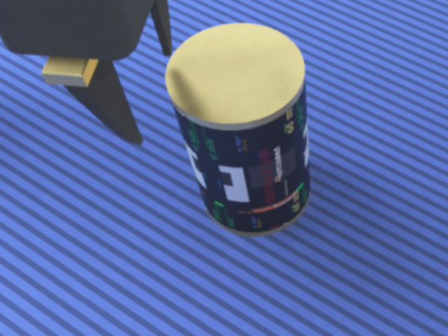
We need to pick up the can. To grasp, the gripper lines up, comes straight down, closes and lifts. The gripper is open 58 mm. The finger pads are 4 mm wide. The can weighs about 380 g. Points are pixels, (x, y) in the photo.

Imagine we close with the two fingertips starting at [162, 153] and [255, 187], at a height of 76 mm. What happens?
The fingers miss it, and close on air.
